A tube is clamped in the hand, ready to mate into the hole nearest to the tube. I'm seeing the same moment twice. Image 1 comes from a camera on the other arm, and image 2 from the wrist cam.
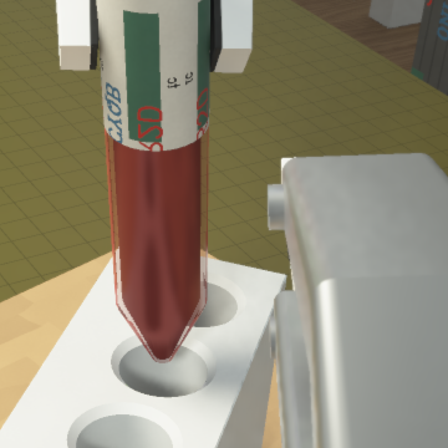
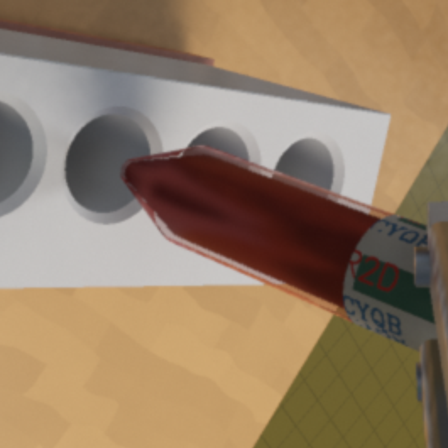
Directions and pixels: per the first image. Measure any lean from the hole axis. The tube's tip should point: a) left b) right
a
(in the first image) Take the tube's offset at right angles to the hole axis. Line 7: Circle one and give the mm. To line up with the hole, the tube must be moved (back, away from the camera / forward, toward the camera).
Back, away from the camera, 1.4 mm
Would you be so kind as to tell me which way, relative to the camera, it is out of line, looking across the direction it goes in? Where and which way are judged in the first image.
Toward the camera
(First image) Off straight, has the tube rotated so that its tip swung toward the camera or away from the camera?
Away from the camera
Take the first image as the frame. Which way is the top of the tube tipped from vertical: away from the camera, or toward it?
toward
